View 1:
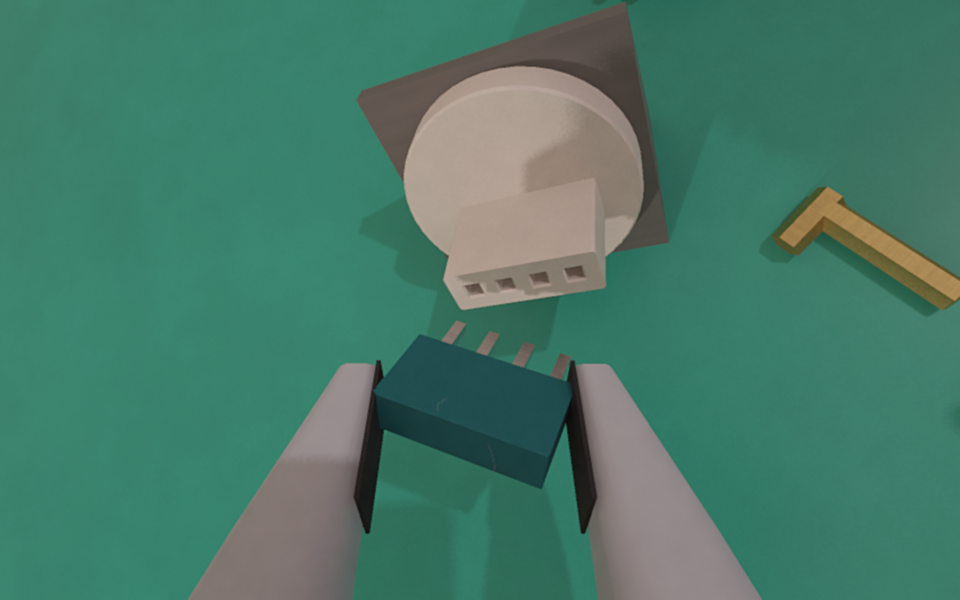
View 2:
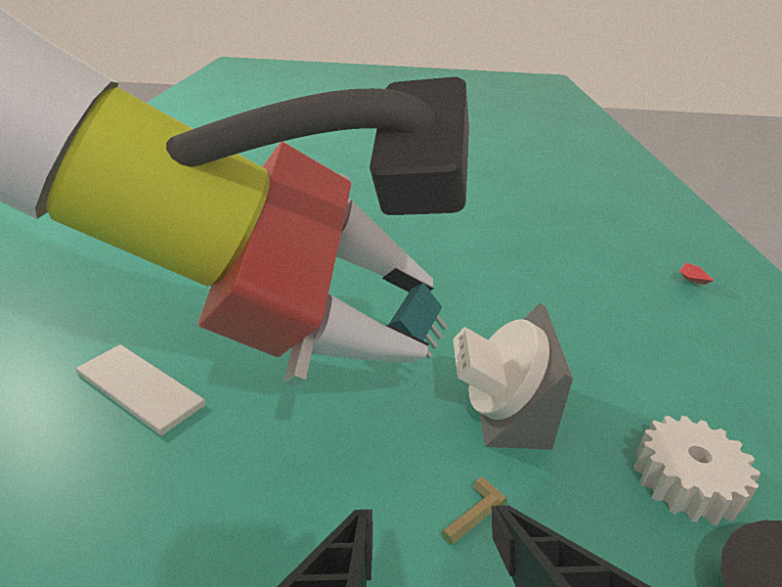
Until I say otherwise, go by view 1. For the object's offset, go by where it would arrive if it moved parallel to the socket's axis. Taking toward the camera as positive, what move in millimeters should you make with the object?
4.5 mm
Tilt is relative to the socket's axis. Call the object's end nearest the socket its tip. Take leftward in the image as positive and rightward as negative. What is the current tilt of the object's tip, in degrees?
-14.5°
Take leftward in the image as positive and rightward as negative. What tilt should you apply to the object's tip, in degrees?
14.5°
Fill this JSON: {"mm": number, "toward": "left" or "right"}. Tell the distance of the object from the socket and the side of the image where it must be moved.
{"mm": 0.9, "toward": "right"}
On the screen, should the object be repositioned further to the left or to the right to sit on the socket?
It should be repositioned further to the right.
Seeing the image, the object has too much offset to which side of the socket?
The left
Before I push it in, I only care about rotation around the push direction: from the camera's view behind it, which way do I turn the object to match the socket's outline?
Counterclockwise
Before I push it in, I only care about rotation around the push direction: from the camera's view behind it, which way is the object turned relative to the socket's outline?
Clockwise
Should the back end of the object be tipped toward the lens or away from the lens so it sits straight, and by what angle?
Away from the lens, 14.9°
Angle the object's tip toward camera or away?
toward
